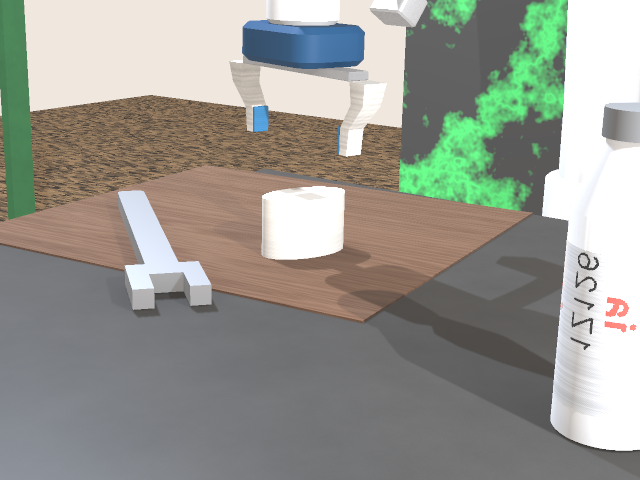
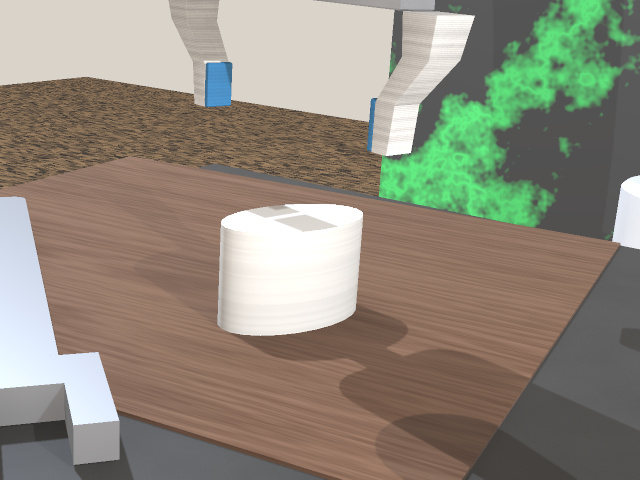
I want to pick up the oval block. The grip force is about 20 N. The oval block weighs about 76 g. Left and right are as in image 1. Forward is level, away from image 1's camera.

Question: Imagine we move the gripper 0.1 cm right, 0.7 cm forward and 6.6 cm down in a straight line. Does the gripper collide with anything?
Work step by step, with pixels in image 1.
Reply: Path of the gripper's tip: (300, 141) to (300, 228)
Height above the table: 8.1 cm to 1.5 cm
Nothing is in the way.
Answer: No
